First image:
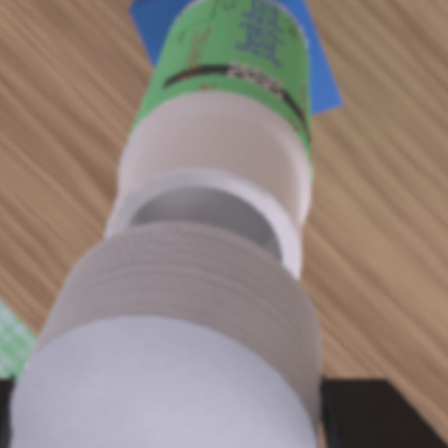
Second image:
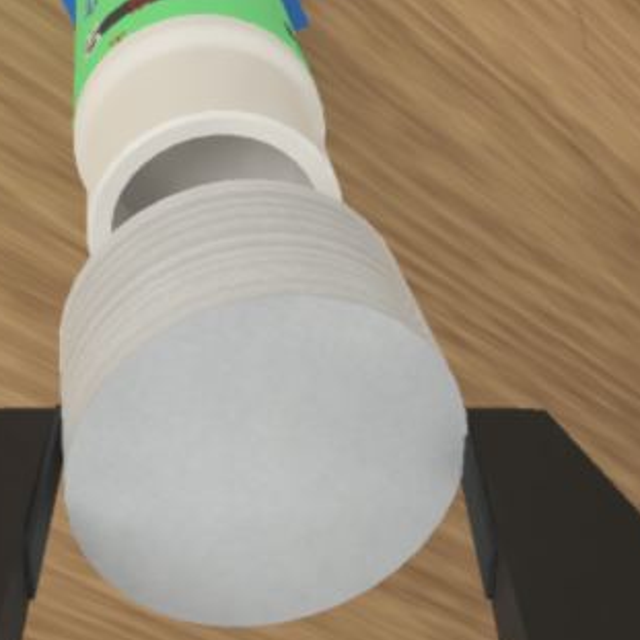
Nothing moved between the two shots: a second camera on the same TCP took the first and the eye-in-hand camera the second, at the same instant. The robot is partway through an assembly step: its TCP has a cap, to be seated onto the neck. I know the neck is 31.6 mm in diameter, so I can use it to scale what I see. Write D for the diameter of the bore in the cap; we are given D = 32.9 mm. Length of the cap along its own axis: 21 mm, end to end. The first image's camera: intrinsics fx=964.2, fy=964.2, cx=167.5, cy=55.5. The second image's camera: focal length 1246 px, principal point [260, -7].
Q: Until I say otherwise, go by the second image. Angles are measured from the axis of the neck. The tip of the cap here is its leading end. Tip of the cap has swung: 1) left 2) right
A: 1
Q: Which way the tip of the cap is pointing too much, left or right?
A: It points too much to the left.
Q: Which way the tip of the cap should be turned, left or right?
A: It should be turned to the right.
